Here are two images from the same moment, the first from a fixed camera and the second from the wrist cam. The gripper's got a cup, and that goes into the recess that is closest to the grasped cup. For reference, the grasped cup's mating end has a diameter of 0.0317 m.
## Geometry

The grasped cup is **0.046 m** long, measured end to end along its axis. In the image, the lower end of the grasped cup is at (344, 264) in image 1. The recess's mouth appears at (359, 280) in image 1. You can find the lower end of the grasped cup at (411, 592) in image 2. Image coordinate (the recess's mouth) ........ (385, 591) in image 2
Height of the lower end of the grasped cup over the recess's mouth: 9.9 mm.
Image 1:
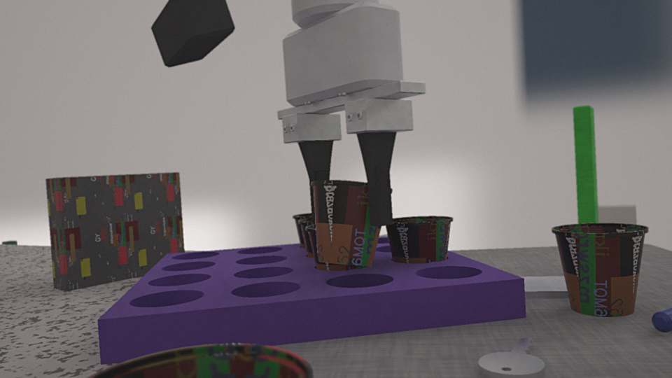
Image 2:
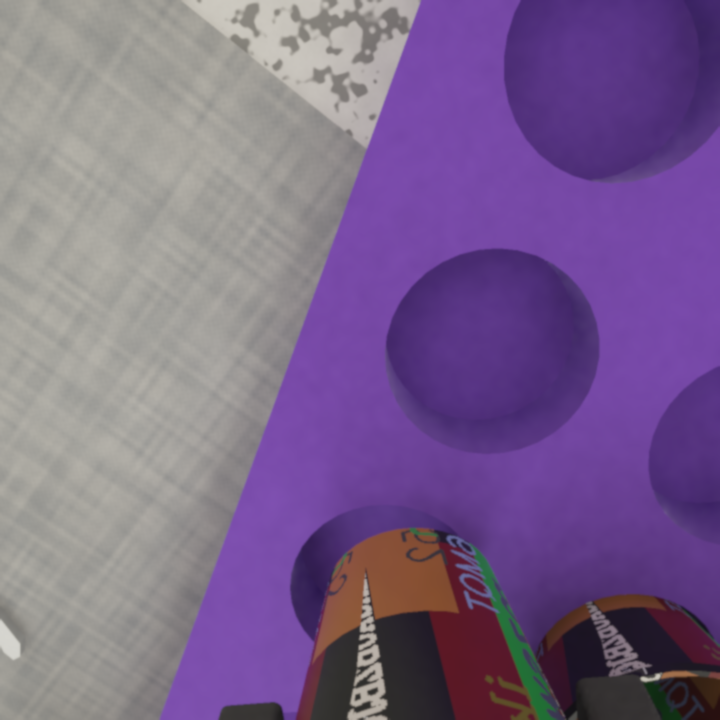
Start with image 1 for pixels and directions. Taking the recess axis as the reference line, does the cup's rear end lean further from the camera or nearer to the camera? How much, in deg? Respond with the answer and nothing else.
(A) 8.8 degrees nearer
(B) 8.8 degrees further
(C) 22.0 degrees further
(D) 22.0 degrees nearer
B
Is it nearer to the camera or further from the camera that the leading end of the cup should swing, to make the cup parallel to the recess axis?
Further
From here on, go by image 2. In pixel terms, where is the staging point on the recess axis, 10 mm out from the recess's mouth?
(385, 622)
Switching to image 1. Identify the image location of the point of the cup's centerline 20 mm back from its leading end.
(347, 229)
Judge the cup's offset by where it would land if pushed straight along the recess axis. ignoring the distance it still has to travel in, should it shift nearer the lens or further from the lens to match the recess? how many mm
nearer the lens, 0.7 mm
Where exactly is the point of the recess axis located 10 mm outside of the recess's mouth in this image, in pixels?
(358, 263)
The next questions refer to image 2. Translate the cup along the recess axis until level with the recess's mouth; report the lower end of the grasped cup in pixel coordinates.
(409, 563)
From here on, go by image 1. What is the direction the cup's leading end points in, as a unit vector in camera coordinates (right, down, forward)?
[-0.09, 0.99, -0.12]
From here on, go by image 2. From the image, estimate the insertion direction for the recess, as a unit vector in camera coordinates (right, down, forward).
[0.04, -0.28, 0.96]
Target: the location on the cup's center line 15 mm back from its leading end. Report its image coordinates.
(418, 659)
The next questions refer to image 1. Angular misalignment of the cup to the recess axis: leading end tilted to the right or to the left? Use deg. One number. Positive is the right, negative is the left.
-8.4
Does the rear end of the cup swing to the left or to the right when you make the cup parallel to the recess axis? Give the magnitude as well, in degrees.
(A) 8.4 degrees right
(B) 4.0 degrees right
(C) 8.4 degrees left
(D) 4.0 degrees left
C
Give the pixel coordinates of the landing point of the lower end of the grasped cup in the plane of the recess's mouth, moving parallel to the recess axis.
(345, 280)
